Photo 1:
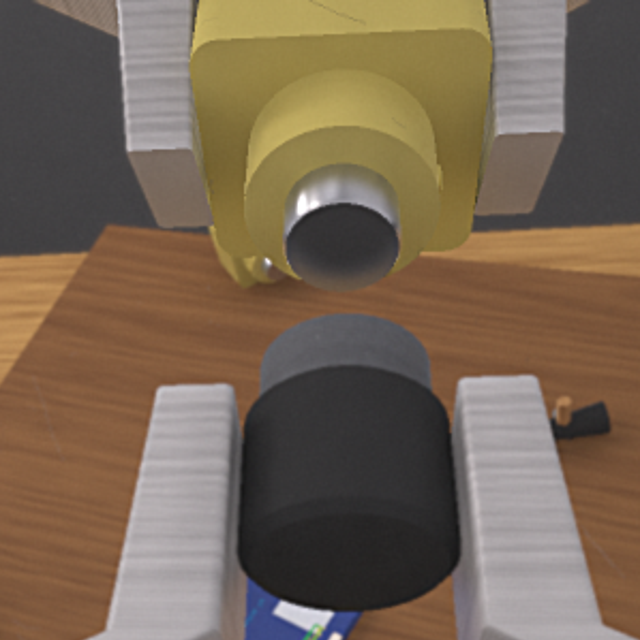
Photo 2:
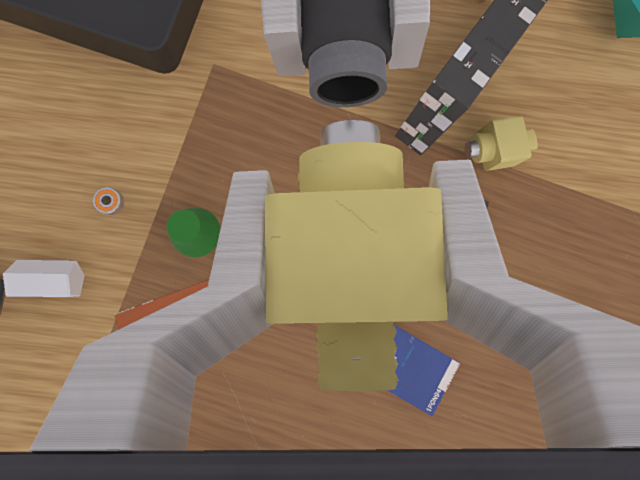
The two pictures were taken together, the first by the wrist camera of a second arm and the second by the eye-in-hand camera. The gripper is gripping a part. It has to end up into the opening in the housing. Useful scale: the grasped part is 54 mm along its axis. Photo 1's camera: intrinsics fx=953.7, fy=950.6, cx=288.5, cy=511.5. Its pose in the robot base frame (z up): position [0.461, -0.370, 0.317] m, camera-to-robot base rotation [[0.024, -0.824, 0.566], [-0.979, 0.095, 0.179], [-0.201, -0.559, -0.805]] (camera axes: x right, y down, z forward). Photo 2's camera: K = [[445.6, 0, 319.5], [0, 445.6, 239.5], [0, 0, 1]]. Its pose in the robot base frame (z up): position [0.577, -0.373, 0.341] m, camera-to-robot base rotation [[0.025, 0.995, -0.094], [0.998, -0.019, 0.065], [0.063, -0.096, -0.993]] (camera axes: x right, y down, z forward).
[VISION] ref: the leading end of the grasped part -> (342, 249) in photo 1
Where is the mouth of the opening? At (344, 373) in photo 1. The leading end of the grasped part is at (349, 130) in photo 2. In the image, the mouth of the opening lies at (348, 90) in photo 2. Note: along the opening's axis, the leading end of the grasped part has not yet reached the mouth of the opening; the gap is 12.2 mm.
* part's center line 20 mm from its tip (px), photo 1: (341, 138)
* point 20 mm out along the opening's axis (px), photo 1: (342, 245)
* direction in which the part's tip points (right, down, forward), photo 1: [-0.03, 0.83, -0.56]
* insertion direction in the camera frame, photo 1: [-0.02, 0.84, -0.54]
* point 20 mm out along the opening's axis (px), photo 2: (351, 173)
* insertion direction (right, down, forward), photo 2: [-0.03, -0.99, 0.13]
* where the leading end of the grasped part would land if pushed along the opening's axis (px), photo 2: (347, 77)
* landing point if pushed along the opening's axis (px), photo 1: (343, 332)

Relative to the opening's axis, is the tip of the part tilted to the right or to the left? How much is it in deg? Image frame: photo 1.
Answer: 0 degrees

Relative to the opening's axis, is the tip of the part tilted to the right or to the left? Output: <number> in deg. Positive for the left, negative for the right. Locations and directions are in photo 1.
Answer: 0

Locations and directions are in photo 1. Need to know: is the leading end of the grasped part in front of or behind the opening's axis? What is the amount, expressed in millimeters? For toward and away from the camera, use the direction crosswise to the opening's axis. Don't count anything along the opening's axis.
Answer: 6 mm in front

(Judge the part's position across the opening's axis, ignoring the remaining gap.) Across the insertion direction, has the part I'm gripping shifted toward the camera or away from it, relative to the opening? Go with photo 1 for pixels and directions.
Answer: It has shifted toward the camera.

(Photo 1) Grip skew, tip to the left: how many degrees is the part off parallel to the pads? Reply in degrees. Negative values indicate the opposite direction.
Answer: 1

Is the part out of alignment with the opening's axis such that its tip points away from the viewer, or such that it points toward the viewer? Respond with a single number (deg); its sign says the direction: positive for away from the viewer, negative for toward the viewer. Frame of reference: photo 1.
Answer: -1

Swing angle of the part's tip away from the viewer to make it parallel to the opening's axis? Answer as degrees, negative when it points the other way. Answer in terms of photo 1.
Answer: 1

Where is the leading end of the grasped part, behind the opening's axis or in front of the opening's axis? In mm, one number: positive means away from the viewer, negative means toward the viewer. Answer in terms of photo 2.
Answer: -6
